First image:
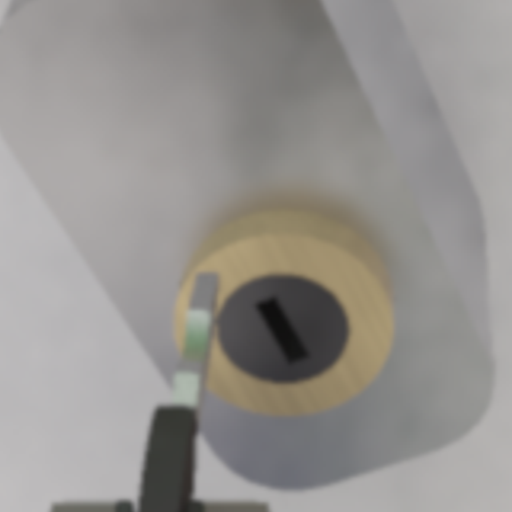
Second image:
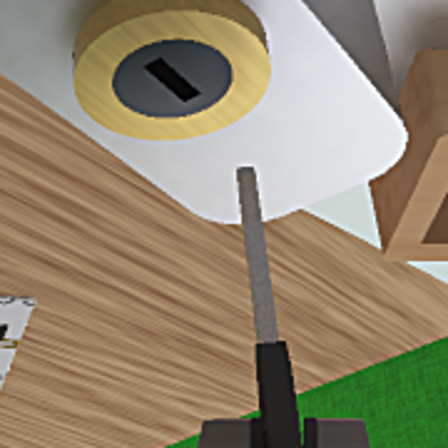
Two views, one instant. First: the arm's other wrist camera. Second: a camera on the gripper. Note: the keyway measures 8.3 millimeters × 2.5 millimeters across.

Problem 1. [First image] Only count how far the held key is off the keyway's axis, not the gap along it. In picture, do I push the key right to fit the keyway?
Yes

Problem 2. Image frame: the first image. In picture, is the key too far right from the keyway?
No

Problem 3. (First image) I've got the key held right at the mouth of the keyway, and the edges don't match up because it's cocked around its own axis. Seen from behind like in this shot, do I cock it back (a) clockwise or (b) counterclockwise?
b

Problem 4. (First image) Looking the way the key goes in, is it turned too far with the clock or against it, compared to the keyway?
With it

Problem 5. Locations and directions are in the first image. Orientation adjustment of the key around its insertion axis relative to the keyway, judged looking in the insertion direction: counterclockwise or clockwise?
counterclockwise

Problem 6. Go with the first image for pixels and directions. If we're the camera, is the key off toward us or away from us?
toward us

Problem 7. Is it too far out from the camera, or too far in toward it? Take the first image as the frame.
Too far in toward the camera, 9.5 mm.
